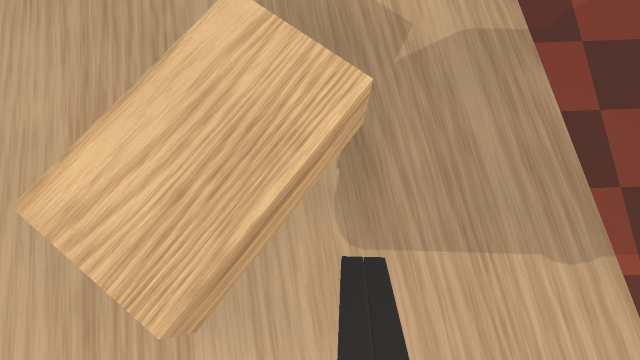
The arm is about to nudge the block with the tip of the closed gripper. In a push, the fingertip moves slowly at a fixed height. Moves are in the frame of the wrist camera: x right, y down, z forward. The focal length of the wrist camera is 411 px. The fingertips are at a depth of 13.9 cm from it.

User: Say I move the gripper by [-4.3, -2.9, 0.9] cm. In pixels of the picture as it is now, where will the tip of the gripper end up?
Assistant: [240, 183]

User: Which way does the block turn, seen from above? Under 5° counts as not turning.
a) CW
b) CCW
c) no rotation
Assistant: c
